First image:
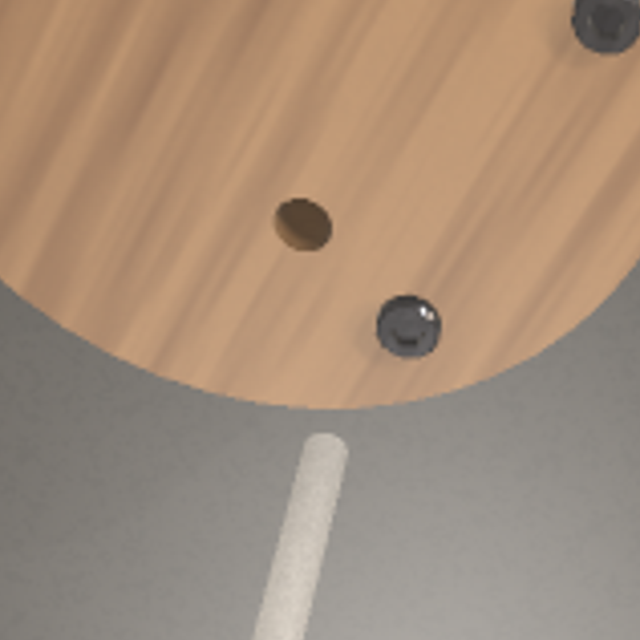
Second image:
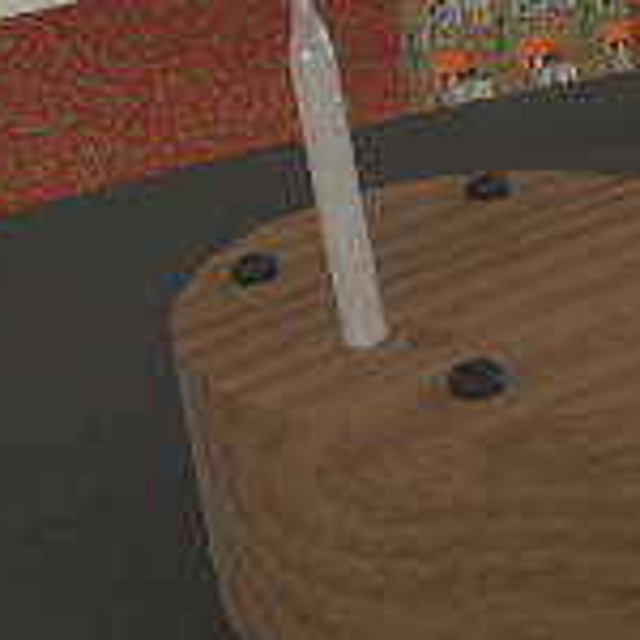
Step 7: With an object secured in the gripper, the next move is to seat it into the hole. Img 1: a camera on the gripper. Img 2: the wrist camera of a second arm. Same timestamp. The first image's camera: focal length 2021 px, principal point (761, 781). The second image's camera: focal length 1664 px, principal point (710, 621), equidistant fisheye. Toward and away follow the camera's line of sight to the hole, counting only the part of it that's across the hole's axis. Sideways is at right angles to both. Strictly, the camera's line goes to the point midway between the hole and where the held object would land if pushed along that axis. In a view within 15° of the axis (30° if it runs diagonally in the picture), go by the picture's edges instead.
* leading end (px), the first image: (326, 447)
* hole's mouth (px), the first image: (303, 225)
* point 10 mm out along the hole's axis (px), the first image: (286, 284)
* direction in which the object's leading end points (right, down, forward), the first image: [0.02, -0.74, 0.67]
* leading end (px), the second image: (366, 340)
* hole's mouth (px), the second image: (430, 339)
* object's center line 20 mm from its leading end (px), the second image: (326, 138)
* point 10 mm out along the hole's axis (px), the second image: (422, 248)
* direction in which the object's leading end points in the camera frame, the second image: [0.07, 0.77, 0.63]
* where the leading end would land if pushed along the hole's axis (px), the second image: (376, 419)
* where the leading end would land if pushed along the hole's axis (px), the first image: (338, 397)
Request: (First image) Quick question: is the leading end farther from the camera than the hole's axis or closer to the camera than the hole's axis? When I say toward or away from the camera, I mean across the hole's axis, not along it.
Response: farther
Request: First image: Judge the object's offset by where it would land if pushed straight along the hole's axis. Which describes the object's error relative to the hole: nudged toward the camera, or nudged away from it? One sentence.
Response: It's nudged away from the camera.
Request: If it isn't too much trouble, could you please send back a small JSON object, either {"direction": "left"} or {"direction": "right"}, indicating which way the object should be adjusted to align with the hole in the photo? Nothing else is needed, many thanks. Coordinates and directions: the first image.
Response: {"direction": "left"}
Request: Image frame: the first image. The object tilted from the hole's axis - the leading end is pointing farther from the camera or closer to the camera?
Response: closer
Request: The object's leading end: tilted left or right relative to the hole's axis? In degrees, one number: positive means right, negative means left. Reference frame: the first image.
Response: 0.7
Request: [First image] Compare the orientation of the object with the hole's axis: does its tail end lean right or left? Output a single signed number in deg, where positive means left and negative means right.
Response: 0.7
